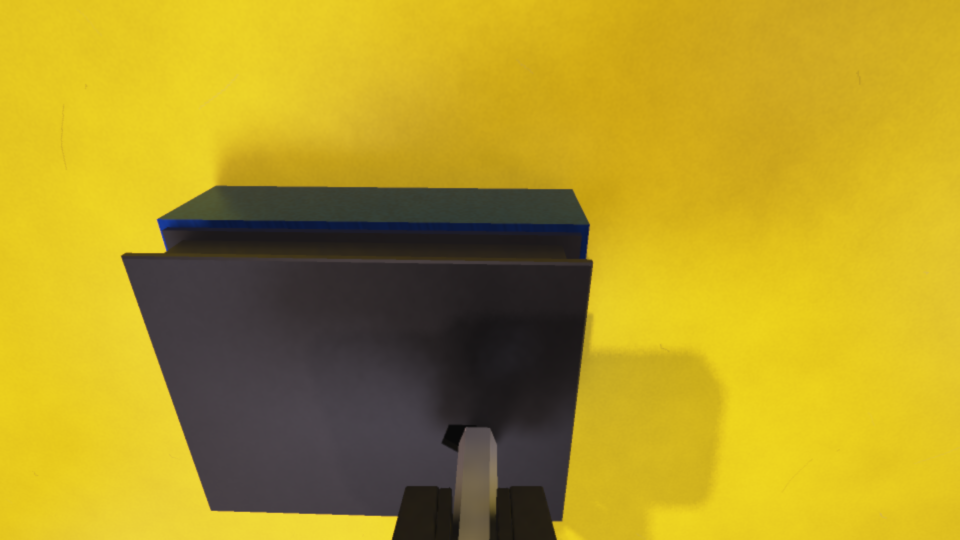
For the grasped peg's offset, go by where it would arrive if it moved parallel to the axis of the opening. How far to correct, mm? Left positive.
3 mm
